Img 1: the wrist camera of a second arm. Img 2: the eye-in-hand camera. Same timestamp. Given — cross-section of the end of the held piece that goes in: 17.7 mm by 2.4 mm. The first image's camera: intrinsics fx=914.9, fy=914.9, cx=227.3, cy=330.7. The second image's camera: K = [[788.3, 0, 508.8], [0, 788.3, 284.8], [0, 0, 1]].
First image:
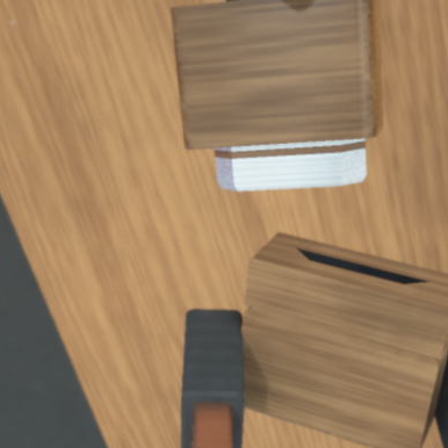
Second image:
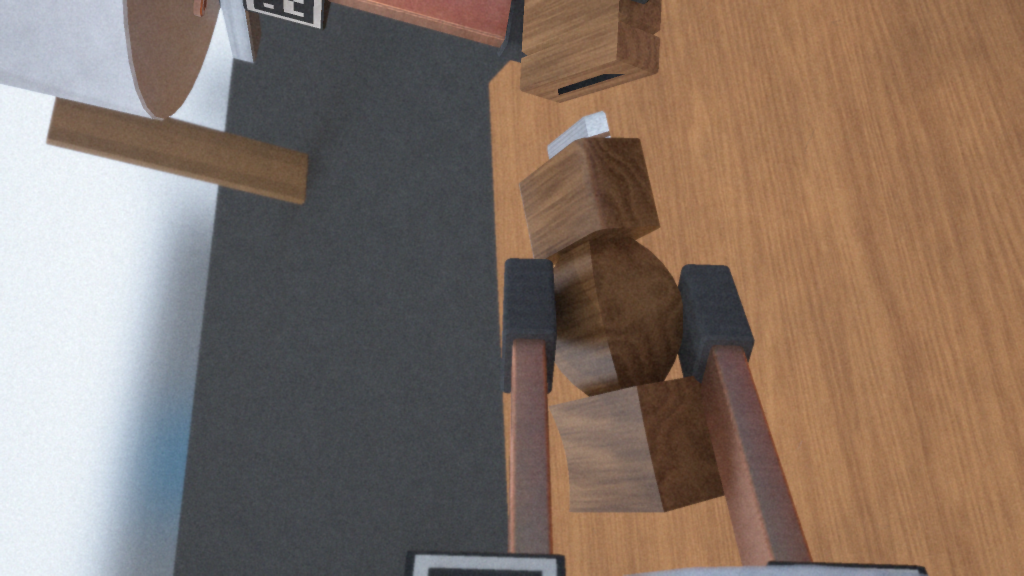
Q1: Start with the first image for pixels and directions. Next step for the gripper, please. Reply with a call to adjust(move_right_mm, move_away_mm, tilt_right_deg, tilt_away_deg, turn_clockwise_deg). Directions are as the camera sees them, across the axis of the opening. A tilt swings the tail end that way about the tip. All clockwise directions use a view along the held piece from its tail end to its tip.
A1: adjust(9.9, 7.8, 11, -10, 10)
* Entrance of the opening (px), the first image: (358, 268)
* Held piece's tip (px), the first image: (289, 186)
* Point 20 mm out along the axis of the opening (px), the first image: (384, 117)
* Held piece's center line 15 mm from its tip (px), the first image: (280, 53)
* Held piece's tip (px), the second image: (570, 131)
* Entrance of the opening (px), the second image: (585, 83)
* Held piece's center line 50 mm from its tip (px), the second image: (632, 420)
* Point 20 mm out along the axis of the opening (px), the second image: (580, 187)
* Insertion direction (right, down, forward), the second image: [0.06, -1.00, 0.07]
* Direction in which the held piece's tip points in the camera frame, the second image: [-0.19, -0.97, 0.18]
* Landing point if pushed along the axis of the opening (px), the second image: (574, 59)
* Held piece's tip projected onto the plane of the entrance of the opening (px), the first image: (277, 283)
